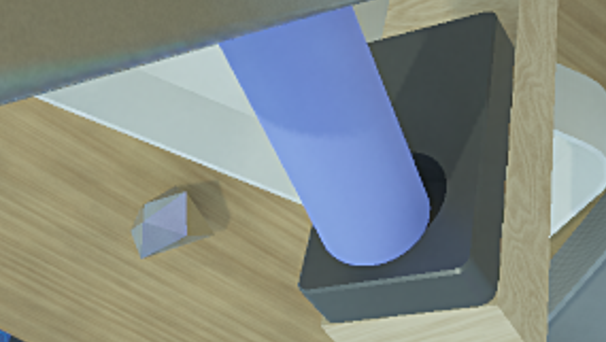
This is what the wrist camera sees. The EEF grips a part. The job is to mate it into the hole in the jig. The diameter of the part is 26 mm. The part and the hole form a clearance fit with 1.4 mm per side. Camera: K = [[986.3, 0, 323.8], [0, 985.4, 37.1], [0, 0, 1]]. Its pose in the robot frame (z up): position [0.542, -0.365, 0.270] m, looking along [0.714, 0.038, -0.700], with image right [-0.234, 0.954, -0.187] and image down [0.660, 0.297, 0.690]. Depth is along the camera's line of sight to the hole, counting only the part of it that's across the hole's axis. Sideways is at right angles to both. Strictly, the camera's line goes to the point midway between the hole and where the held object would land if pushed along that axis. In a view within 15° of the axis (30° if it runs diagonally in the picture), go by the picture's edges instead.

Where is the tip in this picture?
[374, 217]
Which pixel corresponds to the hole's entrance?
[390, 200]
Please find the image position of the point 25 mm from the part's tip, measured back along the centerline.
[341, 145]
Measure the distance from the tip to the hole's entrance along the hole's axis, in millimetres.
2.6
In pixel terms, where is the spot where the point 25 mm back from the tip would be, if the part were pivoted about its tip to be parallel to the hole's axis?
[321, 148]
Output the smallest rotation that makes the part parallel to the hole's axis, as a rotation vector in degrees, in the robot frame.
[0, 0, 11]
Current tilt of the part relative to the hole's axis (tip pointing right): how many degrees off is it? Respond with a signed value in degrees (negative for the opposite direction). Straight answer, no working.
-9
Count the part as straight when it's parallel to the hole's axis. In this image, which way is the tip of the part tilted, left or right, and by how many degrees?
Left, 9 degrees
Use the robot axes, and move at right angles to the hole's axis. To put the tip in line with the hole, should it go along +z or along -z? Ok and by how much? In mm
6.3 mm -z
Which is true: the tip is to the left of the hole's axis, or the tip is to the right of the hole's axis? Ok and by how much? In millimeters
5.2 mm left
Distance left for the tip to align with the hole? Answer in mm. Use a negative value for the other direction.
-5.2
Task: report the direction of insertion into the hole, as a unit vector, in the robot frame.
[0.73, 0.69, 0.00]
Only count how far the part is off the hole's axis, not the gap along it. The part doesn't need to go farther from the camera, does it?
Yes, it does.
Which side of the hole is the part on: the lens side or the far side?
the lens side
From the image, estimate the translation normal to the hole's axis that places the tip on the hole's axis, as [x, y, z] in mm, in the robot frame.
[-1.2, 1.2, -6.3]
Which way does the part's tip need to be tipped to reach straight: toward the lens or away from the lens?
Toward the lens, by 7°.
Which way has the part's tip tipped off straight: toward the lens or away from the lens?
Away from the lens, by 7°.
